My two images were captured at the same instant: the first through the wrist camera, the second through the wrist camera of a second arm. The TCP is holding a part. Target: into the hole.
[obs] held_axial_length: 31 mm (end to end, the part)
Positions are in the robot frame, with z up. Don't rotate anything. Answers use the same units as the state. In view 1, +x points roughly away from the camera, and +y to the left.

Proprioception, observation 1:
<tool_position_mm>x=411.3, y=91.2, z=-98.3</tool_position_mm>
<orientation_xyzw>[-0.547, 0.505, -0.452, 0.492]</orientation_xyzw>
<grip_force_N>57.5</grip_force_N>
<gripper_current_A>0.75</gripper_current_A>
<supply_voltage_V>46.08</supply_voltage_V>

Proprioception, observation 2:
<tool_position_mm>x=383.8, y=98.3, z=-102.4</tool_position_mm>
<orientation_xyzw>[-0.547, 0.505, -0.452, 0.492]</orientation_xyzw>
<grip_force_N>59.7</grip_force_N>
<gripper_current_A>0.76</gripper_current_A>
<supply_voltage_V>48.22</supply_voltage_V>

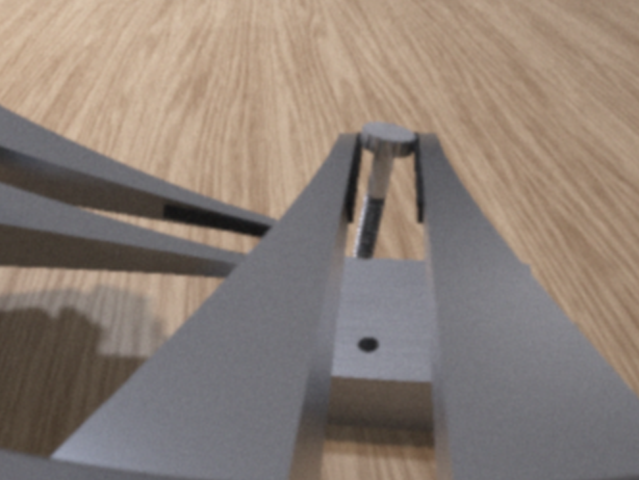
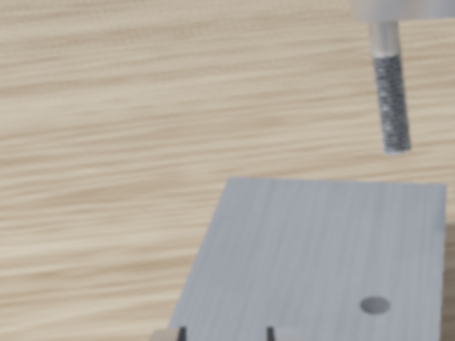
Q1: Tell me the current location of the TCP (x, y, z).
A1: x=383.8, y=98.3, z=-102.4
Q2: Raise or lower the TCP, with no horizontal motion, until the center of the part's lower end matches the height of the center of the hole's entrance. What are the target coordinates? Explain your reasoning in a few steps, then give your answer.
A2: Now at x=383.8, y=98.3, z=-102.4
Move by x=0.0, y=0.0, z=-33.2
x: 383.8 + 0.0 = 383.8
y: 98.3 + 0.0 = 98.3
z: -102.4 - 33.2 = -135.6
Answer: x=383.8, y=98.3, z=-135.6
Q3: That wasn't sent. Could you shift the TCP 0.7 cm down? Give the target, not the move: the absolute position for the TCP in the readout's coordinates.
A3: x=383.8, y=98.3, z=-109.4
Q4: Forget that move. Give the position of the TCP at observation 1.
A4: x=411.3, y=91.2, z=-98.3
